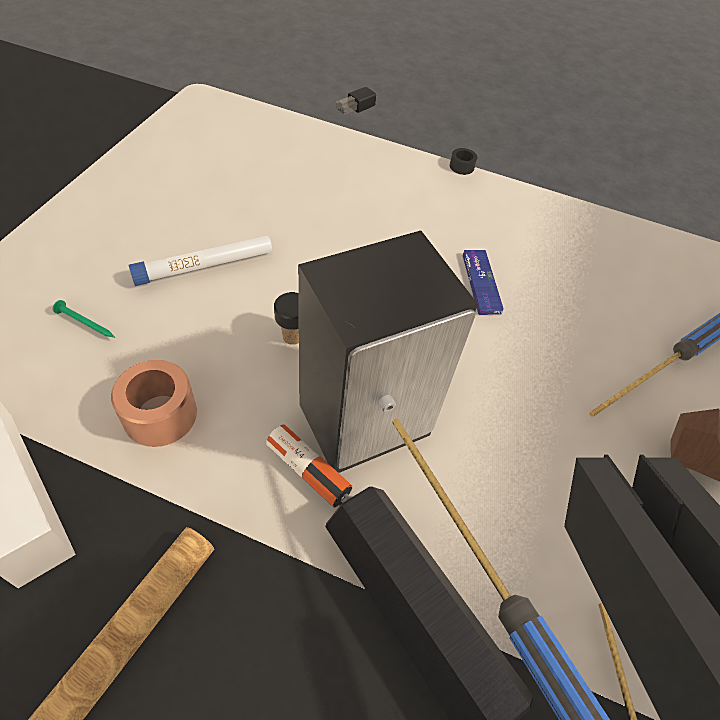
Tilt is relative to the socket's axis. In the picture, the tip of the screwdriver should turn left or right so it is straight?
right
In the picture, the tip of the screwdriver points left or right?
left
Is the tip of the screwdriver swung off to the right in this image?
No.
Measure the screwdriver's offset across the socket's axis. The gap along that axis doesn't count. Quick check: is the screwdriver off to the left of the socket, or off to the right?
It's off to the left.
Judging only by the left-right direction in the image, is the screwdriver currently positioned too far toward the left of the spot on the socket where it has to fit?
Yes
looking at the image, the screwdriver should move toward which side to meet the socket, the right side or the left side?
the right side
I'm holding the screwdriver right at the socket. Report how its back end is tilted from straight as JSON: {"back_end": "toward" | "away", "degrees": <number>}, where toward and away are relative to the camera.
{"back_end": "toward", "degrees": 5}
